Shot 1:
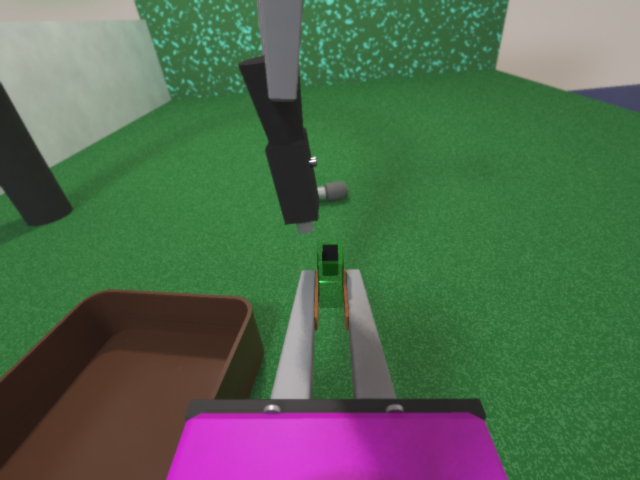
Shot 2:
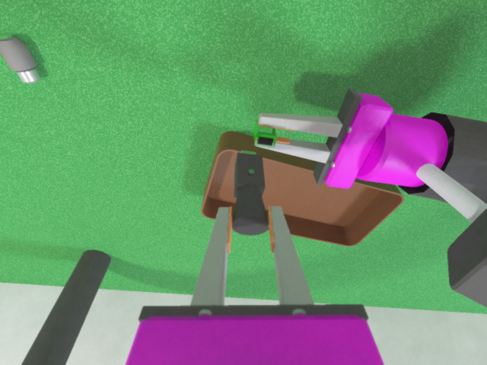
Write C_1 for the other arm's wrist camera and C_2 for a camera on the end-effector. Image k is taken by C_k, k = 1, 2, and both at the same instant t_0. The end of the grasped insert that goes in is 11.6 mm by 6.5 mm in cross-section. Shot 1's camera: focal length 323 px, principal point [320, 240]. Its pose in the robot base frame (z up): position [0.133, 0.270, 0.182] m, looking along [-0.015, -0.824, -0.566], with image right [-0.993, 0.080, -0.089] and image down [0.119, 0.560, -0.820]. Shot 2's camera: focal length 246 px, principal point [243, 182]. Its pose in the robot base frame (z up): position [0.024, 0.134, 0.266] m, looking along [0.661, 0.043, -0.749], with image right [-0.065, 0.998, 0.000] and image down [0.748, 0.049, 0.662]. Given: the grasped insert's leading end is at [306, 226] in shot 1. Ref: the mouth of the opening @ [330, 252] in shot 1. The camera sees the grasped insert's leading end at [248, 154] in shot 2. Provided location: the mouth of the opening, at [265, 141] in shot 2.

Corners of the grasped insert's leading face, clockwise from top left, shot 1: [300, 220], [313, 218], [312, 232], [299, 233]
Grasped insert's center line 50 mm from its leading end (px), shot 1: [280, 113]
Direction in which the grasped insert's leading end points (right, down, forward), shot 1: [0.17, 0.80, 0.58]
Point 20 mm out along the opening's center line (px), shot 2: [267, 154]
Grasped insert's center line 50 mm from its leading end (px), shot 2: [249, 203]
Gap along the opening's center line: 6 mm
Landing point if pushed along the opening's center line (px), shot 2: [247, 150]
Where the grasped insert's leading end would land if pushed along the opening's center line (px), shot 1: [307, 237]
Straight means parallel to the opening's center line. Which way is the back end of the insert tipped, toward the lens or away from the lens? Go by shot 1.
Toward the lens
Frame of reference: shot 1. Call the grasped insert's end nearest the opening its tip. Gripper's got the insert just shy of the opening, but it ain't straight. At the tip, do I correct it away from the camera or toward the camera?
Toward
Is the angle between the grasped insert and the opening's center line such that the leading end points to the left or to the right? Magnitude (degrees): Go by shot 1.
Right, 8°
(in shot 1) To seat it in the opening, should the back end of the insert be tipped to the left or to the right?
right
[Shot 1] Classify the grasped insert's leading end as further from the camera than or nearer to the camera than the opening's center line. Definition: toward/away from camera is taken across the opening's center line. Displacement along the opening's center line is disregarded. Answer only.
Further
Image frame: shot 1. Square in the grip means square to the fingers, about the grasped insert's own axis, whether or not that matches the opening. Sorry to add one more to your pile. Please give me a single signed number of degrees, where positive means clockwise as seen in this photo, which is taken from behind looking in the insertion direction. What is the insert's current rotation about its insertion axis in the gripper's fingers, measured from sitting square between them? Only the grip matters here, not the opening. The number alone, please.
12
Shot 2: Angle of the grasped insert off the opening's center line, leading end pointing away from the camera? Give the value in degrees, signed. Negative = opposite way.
-8
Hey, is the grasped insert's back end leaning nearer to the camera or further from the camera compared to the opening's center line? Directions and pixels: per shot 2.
Further
